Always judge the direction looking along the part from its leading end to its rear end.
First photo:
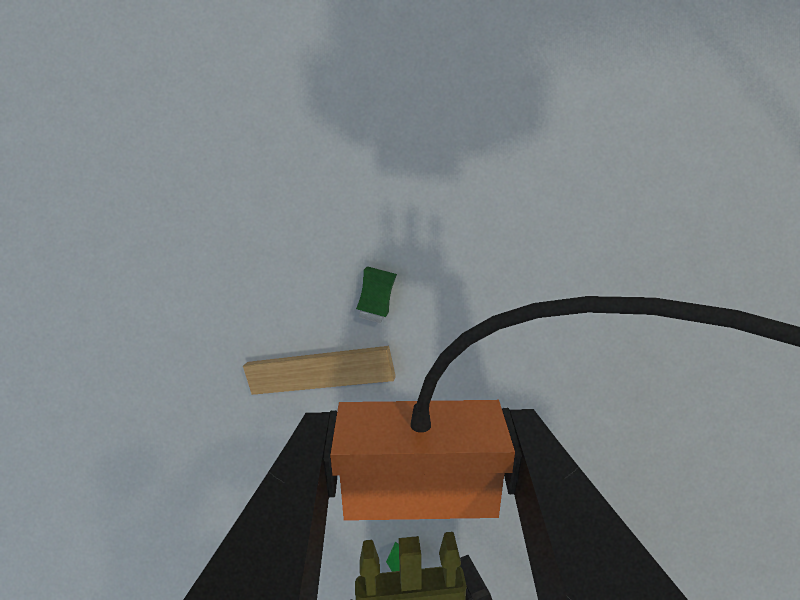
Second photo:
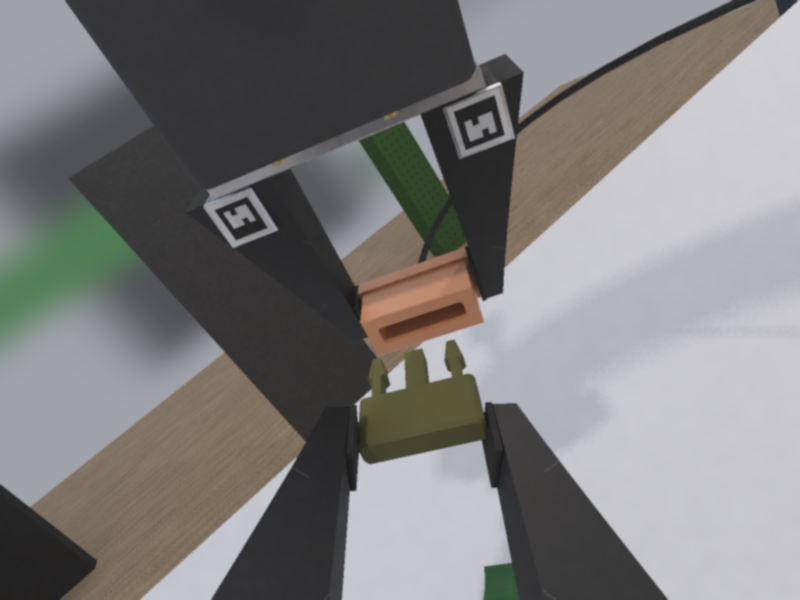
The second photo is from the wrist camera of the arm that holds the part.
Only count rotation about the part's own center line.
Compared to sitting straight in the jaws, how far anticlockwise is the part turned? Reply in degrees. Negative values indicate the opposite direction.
-16

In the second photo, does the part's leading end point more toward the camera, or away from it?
Away
